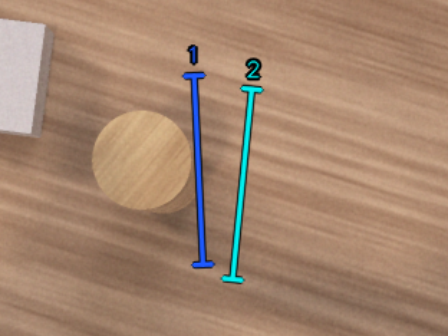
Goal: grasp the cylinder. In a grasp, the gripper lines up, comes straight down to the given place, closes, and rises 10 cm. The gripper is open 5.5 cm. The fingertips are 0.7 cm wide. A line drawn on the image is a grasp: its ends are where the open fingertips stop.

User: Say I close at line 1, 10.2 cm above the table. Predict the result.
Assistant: A finger catches its edge, and pushes it aside.
